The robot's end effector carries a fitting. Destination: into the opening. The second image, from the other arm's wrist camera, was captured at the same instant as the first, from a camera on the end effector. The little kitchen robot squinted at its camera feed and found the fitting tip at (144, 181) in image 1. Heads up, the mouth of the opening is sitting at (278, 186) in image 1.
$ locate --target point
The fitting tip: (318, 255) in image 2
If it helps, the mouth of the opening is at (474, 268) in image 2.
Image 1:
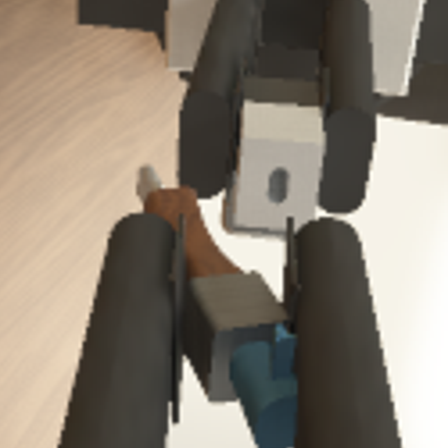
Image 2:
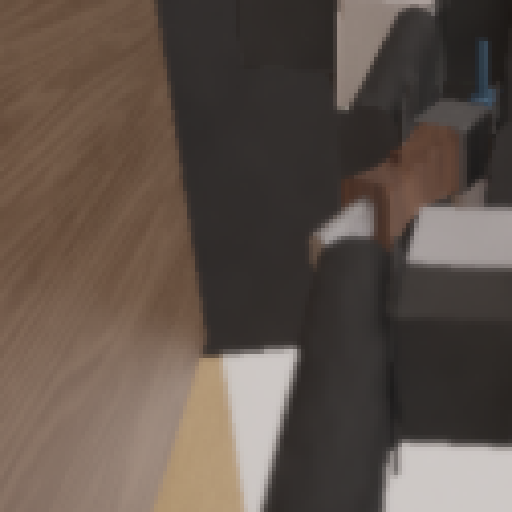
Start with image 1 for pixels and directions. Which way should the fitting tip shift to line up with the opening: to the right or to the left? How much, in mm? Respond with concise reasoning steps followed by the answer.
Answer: Leading end at (144, 181), opening at (278, 186)
Gap along the axis ≈ 7.4 mm
Pushed straight in, it lands at (149, 158)
Its miss has a component of 131.0 px to the left
Scale that way ≈ 6.26 px/mm
Offset = 131.0 / 6.26 = 20.9 mm
So: Right, 20.9 mm

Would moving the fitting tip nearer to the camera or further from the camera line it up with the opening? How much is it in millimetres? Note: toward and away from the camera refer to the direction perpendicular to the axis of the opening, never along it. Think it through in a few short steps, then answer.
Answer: Leading end at (144, 181), opening at (278, 186)
Gap along the axis ≈ 7.4 mm
Pushed straight in, it lands at (149, 158)
Its miss has a component of 18.4 px nearer to the camera
Scale that way ≈ 5.51 px/mm
Offset = 18.4 / 5.51 = 3.3 mm
So: Further, 3.3 mm

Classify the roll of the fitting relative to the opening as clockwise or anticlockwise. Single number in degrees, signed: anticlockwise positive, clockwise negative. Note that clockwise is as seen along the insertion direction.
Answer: -1

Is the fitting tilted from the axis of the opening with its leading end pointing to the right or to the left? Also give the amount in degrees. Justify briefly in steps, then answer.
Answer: Leading end at (144, 181)
50 mm back along its center line: (264, 386)
If it were straight, that would be at (104, 396)
The difference has a component of 158.5 px to the right
At about 8.89 px/mm, that's 158.5 / 8.89 = 17.8 mm
Its rear end leans asin(17.8 / 50) = 21° that way, so its leading end points to the left
So: Left, 21°
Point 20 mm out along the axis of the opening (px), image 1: (281, 252)
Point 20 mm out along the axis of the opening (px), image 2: (484, 197)
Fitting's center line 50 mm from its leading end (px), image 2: (477, 125)
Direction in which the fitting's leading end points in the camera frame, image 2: [-0.43, 0.45, -0.78]
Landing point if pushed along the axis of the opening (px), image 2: (307, 283)

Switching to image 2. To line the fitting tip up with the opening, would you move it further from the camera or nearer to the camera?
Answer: Nearer

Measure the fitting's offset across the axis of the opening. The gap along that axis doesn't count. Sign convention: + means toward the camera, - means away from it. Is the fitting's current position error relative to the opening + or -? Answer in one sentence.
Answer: The error is -.
